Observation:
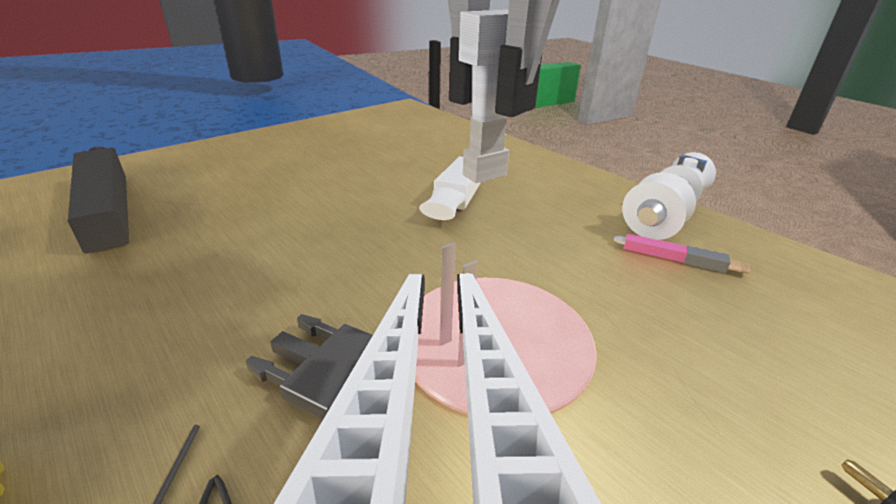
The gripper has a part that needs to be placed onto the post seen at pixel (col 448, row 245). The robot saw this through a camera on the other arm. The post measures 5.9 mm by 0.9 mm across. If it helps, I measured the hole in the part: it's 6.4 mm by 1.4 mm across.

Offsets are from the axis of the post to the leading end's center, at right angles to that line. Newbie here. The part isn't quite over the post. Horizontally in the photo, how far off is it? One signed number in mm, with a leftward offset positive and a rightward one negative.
-10.7 mm
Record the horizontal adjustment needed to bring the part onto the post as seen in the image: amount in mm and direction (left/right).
10.7 mm left
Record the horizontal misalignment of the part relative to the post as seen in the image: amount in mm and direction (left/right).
10.7 mm right
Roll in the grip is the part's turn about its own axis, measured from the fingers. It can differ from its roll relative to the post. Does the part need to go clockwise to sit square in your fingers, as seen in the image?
No
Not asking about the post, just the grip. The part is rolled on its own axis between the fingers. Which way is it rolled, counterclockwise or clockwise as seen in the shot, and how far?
Clockwise, 16.8°
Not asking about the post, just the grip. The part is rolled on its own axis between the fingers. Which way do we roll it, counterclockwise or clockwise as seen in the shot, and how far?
Counterclockwise, 16.8°
